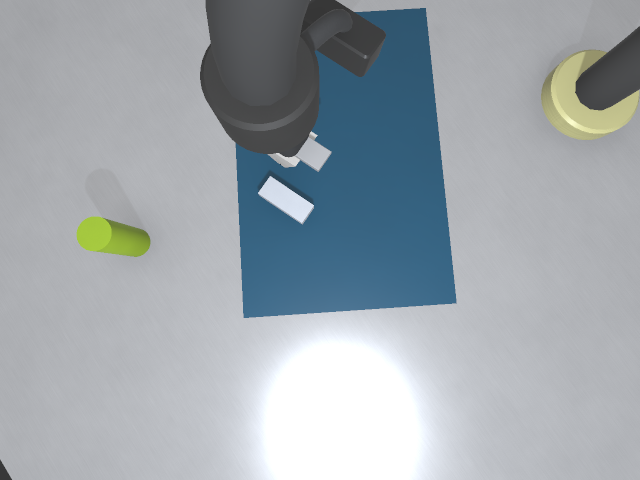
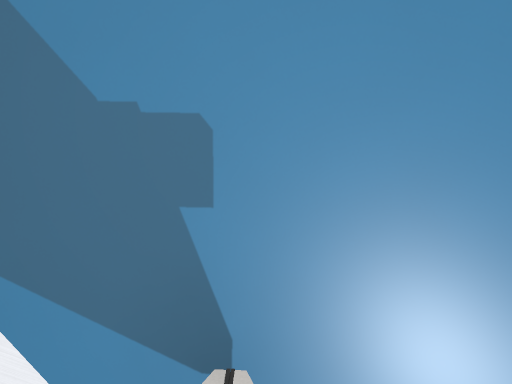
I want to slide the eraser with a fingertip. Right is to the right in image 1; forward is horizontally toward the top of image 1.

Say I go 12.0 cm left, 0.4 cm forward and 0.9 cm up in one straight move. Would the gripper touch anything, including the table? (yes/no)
no
